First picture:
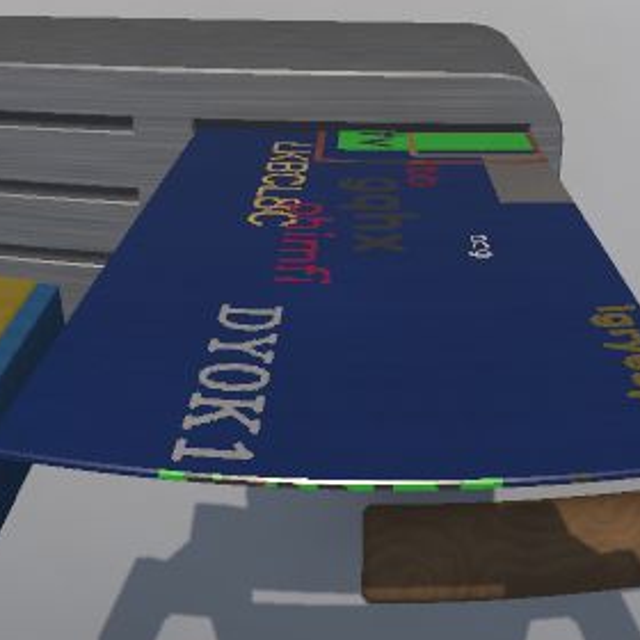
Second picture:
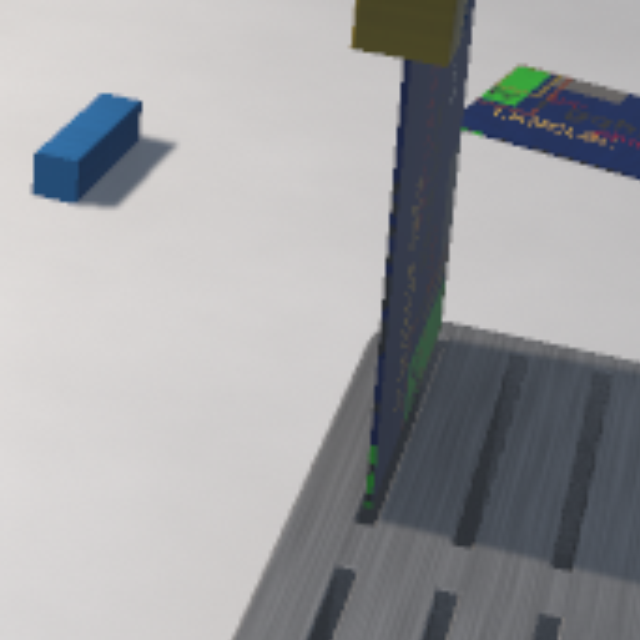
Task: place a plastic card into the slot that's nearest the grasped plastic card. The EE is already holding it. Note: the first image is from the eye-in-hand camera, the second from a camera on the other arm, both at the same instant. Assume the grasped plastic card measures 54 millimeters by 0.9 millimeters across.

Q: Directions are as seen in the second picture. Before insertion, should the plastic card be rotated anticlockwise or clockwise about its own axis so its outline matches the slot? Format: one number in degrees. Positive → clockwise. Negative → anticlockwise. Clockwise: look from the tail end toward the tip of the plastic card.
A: 0

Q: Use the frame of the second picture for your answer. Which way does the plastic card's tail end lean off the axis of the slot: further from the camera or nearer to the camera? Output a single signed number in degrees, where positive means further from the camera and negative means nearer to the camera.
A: 0

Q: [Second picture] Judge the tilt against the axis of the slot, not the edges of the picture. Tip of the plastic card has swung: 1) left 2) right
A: 2

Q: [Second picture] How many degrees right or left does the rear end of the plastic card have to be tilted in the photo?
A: 3° right.

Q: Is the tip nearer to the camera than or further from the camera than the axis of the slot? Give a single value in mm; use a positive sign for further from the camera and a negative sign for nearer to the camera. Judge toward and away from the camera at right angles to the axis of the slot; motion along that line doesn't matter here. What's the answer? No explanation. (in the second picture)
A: 0.5

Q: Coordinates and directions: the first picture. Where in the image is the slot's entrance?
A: (361, 131)

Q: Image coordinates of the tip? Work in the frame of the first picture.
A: (364, 133)

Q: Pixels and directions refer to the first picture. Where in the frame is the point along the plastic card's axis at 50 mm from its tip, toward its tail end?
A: (362, 267)

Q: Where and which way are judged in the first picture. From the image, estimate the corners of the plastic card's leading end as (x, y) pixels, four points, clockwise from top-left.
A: (207, 127), (521, 132), (520, 137), (207, 132)

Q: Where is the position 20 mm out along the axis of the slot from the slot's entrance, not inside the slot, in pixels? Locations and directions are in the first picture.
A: (359, 178)

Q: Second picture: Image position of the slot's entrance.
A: (404, 421)

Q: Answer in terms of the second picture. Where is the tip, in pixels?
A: (406, 410)

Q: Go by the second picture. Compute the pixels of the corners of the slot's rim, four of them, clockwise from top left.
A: (429, 334), (446, 337), (374, 525), (355, 521)

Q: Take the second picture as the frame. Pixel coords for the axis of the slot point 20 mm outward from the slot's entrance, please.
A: (424, 298)

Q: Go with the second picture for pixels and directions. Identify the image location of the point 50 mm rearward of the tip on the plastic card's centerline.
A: (437, 80)

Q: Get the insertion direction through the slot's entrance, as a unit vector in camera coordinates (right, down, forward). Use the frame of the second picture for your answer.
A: [-0.11, 0.87, 0.49]

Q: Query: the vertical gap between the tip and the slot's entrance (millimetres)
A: 1.5 mm

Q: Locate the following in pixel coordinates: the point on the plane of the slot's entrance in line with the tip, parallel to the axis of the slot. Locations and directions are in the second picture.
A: (404, 419)

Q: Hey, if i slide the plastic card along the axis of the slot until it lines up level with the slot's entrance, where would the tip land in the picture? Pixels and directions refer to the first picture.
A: (364, 130)
